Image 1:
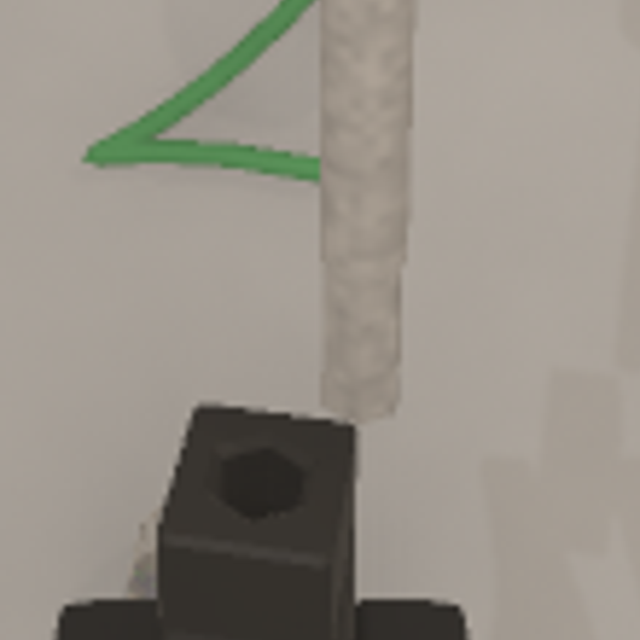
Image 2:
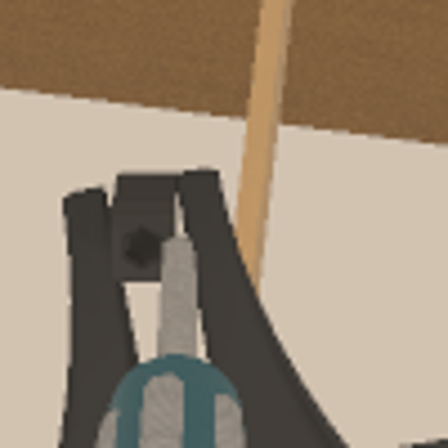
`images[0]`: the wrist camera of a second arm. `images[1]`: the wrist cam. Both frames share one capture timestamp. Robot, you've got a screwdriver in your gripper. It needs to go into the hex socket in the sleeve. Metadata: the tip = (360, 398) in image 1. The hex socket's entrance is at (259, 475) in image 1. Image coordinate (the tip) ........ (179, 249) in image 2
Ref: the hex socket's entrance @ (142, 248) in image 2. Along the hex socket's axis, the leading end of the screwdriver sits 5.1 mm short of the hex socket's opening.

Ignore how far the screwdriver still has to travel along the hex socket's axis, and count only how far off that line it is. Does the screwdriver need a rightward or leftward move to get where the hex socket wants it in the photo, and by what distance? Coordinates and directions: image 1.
Leftward, 5.6 mm

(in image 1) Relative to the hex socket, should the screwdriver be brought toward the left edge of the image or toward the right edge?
It should be brought toward the left edge.

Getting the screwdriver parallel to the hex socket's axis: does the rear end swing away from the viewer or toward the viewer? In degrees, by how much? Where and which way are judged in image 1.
0.0°

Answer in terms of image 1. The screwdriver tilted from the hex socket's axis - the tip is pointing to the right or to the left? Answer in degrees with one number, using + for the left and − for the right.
0.0
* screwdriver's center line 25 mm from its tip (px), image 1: (367, 7)
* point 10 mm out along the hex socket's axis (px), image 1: (258, 333)
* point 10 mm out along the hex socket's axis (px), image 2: (139, 270)
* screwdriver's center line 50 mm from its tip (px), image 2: (176, 393)
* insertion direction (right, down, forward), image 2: [0.01, -0.07, 1.00]
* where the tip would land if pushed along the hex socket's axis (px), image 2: (179, 239)
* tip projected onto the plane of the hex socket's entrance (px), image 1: (359, 470)
